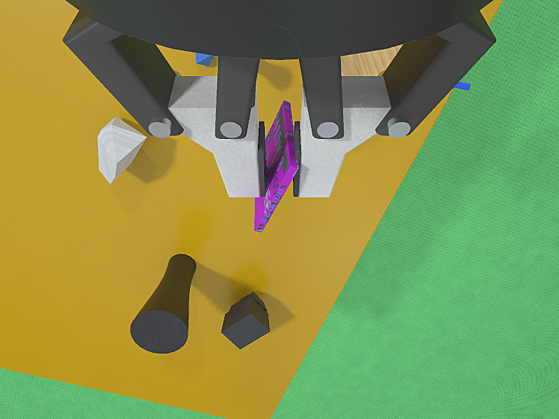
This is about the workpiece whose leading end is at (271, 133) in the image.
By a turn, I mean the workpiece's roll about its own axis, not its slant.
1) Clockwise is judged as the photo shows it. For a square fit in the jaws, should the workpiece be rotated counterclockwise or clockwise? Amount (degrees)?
Counterclockwise, 23 deg

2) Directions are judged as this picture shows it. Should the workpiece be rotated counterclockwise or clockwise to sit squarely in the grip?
Counterclockwise
